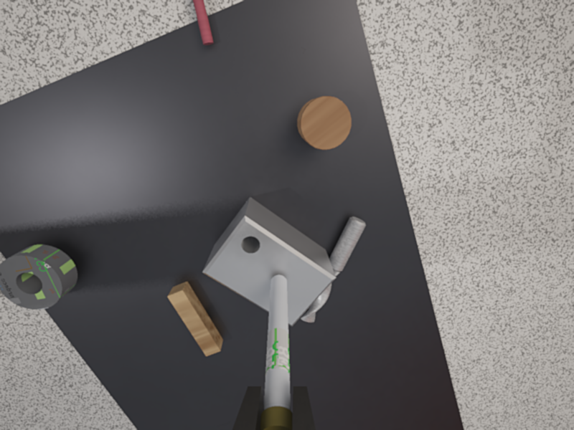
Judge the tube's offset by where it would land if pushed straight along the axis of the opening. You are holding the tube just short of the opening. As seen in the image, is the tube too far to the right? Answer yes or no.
Yes

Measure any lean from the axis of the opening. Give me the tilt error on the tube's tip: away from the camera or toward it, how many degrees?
Toward the camera, 5°

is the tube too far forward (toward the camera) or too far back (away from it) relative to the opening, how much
too far back, 22.7 mm

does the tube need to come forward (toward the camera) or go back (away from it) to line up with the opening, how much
forward, 22.7 mm
